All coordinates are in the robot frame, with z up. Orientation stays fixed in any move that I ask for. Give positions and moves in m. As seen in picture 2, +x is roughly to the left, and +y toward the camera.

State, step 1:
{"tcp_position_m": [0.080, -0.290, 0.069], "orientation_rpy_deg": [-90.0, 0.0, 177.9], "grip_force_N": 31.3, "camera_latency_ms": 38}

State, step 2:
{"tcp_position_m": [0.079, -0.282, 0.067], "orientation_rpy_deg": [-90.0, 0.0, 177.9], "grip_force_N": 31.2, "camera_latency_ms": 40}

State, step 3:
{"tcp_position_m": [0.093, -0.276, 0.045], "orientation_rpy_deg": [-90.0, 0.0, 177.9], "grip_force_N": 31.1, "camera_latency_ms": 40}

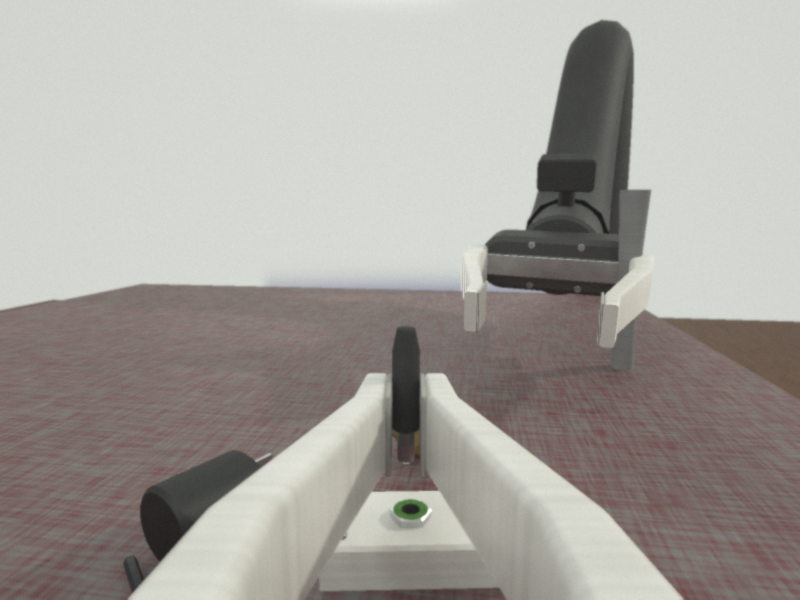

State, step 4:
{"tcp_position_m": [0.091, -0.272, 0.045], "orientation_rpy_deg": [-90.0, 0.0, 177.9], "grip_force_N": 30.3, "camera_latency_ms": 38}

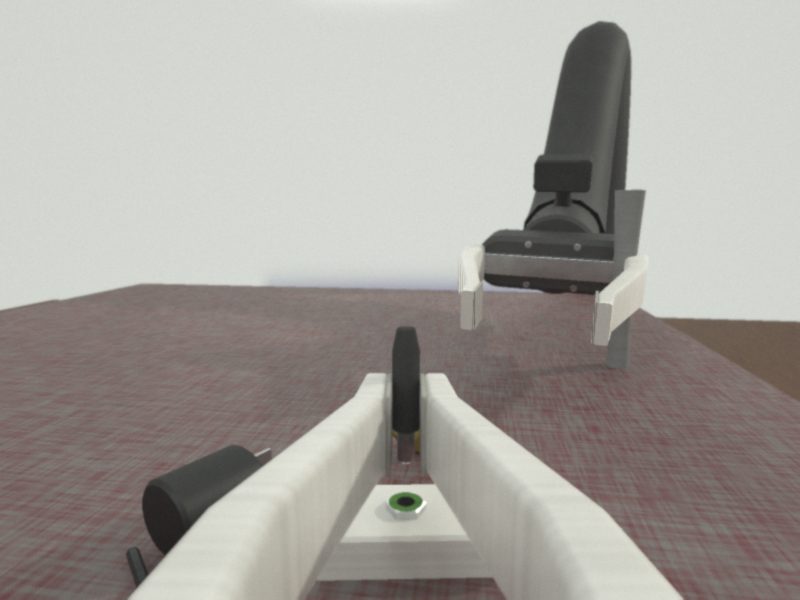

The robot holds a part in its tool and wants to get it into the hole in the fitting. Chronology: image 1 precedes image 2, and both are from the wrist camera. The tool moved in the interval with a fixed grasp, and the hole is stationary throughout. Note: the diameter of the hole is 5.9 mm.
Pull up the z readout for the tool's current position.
0.045
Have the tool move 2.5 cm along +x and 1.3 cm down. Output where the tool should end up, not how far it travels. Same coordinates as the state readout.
[0.116, -0.272, 0.032]
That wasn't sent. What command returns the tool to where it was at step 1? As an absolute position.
[0.080, -0.290, 0.069]
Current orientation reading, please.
[-90.0, 0.0, 177.9]
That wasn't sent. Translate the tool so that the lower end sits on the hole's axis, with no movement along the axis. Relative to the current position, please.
[0.000, 0.000, 0.000]
